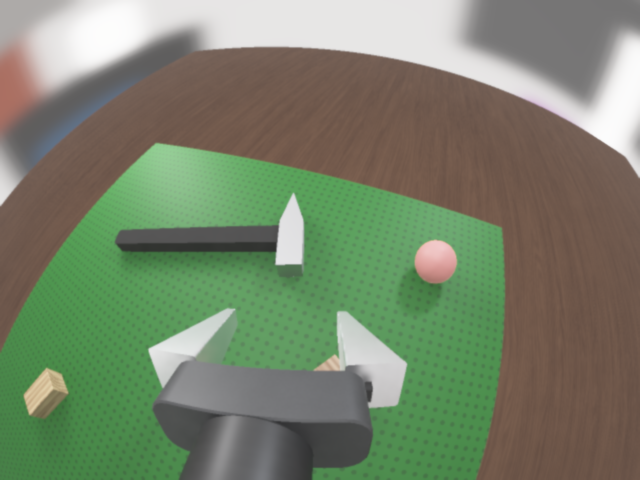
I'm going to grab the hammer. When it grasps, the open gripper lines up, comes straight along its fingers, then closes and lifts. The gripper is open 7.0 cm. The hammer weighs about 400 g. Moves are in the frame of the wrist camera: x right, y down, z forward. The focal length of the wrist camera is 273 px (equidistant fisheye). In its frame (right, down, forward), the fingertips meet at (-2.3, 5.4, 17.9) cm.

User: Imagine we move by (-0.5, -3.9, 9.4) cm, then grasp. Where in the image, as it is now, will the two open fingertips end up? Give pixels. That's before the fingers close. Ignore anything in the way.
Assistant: (257, 254) and (326, 254)

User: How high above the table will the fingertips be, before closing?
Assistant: 1.3 cm

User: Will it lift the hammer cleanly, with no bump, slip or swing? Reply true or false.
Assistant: true

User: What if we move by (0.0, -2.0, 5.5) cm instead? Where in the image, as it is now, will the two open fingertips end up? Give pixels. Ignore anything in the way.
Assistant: (254, 278) and (333, 279)

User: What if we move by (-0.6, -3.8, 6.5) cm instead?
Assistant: (249, 257) and (326, 258)
